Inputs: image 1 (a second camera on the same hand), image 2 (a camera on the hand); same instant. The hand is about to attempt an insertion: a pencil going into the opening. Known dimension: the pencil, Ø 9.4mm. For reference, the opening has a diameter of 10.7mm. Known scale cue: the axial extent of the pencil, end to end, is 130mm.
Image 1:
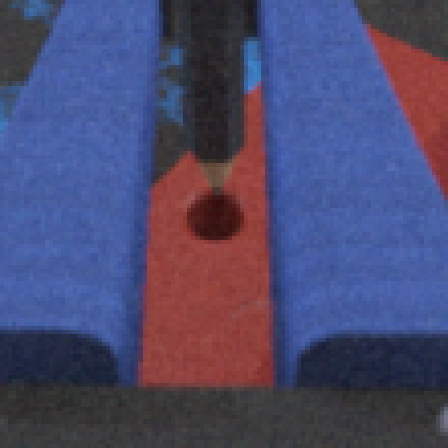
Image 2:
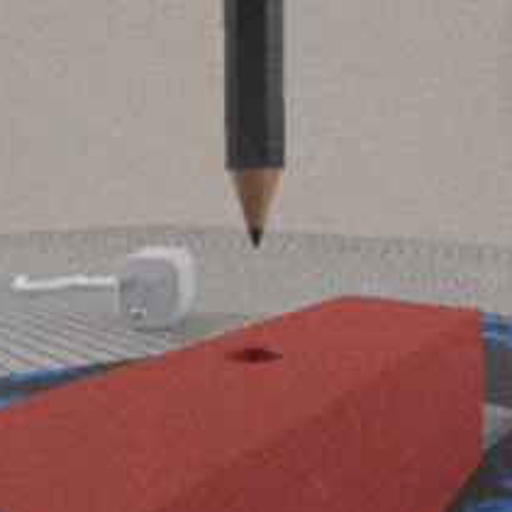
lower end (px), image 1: (216, 193)
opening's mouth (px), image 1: (215, 213)
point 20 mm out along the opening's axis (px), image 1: (213, 138)
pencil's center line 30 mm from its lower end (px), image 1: (213, 56)
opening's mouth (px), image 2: (252, 352)
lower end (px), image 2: (256, 246)
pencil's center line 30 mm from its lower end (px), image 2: (253, 54)
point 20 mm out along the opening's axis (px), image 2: (251, 238)
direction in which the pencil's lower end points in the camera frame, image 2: [0.01, 1.00, 0.01]
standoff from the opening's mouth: 19.6 mm
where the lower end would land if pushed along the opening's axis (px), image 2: (257, 371)
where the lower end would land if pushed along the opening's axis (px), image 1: (218, 267)

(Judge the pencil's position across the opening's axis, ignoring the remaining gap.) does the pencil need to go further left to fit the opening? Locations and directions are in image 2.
yes

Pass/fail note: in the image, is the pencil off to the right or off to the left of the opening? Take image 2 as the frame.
Off to the right

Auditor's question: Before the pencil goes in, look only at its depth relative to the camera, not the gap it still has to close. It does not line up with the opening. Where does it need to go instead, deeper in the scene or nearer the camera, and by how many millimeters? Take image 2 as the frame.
Deeper in the scene, 10.9 mm

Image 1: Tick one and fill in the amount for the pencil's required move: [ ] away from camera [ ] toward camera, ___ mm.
Away from camera, 11.0 mm

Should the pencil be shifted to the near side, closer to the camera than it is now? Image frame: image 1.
No
